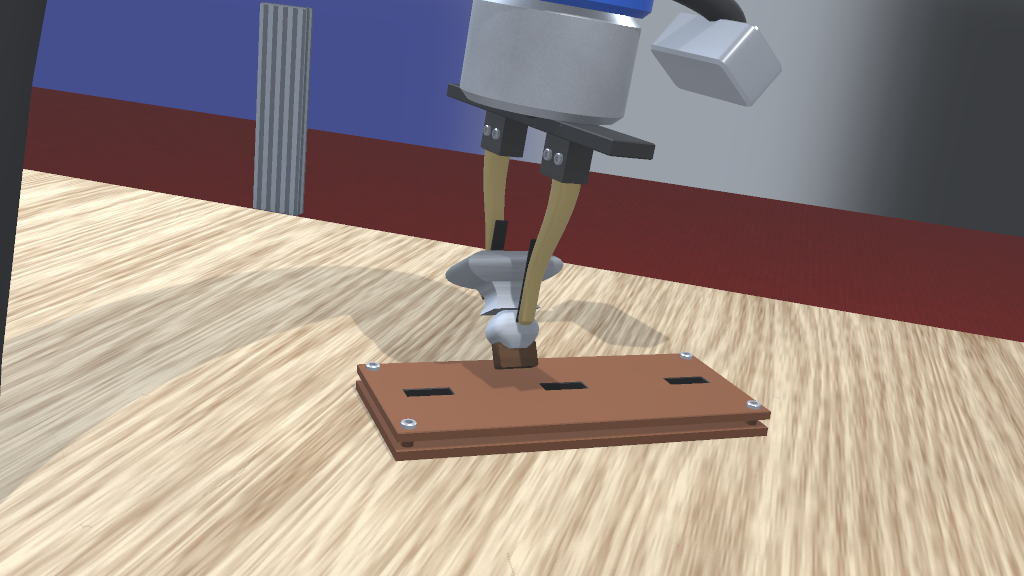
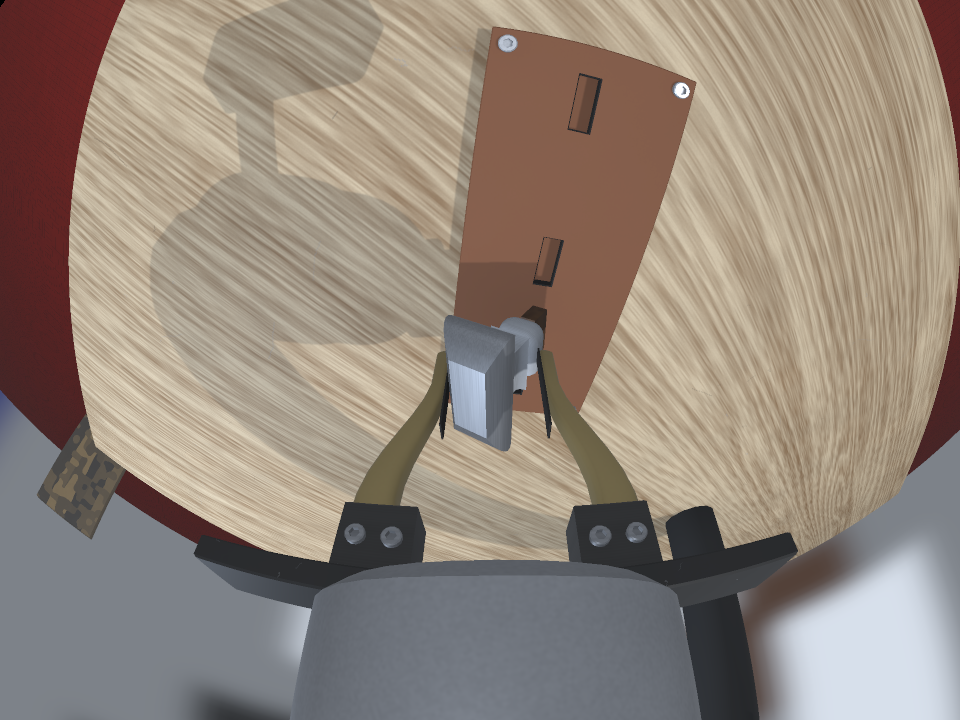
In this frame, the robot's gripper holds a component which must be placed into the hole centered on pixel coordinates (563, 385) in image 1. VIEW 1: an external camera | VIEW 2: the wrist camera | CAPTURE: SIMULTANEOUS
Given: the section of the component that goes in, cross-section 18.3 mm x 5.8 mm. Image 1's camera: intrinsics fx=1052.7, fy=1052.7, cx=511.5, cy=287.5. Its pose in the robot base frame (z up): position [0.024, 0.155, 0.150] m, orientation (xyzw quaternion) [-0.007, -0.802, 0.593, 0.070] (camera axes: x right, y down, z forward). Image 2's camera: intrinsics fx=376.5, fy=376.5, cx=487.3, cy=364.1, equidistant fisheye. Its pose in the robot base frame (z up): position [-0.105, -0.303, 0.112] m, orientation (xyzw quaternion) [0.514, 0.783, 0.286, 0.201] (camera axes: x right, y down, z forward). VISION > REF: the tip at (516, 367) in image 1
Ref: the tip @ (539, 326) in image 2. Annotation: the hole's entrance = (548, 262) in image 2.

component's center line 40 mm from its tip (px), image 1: (505, 275)
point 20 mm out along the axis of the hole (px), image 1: (569, 342)
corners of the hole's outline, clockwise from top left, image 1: (539, 383), (581, 381), (587, 388), (546, 390)
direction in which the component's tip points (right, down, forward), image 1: [0.12, 0.97, -0.20]
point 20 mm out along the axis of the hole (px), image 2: (554, 288)
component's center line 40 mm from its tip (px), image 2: (484, 384)
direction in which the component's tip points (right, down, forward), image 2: [0.53, -0.53, 0.67]
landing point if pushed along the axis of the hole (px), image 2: (537, 313)
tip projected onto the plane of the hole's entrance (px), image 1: (514, 388)
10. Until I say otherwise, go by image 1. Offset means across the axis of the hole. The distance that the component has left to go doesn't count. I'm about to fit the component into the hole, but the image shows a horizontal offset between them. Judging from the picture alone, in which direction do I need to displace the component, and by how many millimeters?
Right, 20.8 mm.
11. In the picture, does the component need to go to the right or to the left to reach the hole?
It needs to go to the right.
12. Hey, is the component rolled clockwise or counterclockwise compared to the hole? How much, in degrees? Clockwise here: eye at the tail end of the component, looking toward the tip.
counterclockwise, 10°
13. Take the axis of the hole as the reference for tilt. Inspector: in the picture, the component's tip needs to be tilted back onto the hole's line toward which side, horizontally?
Left
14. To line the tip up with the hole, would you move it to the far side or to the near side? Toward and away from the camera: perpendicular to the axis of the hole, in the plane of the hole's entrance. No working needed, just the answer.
far side
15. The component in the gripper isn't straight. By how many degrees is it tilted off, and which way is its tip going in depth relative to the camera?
28°, tip toward the camera
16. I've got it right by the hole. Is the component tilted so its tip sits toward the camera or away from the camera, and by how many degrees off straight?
Tip toward the camera, 28°
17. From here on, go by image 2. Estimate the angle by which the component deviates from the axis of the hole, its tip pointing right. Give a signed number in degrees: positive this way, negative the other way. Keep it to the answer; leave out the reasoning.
29
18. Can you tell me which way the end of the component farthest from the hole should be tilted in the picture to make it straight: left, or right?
Right
